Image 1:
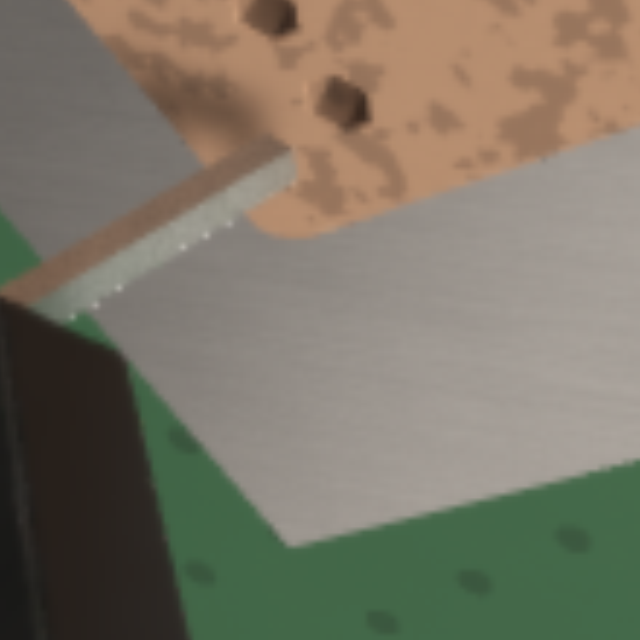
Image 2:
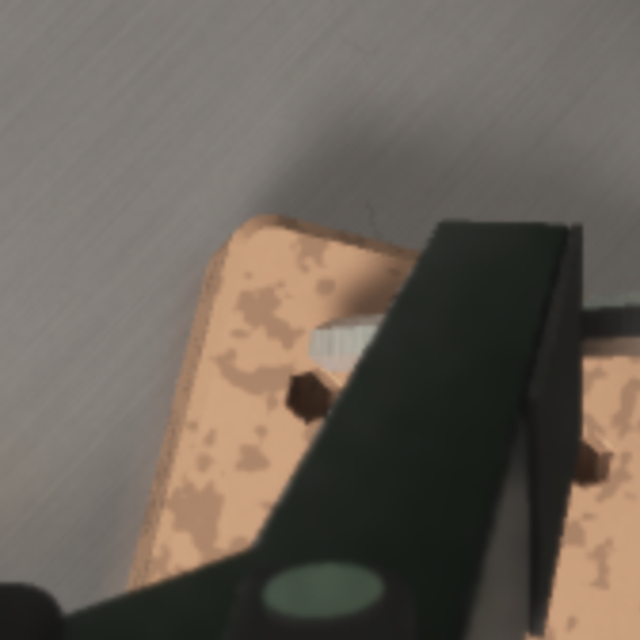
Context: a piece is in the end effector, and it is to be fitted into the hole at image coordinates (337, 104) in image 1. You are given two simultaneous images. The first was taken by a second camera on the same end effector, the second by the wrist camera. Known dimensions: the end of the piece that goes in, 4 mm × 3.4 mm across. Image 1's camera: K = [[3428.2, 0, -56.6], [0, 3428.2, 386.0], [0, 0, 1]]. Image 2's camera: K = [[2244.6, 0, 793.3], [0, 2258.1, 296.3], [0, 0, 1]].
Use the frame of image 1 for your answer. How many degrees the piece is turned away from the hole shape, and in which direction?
11° counterclockwise

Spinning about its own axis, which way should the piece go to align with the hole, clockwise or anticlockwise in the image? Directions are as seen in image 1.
It should go clockwise.

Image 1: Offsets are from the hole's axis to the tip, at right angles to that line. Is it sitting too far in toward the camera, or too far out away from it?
Too far out away from it

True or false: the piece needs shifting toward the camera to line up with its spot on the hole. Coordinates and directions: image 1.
True

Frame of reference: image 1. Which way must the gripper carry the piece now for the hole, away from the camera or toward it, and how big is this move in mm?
Toward the camera, 3 mm.

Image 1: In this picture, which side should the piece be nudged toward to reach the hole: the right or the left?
It should be nudged toward the right.

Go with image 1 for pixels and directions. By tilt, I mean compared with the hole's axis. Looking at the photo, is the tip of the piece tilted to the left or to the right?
To the right.

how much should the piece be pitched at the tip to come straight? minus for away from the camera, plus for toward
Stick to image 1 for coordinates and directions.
+8°
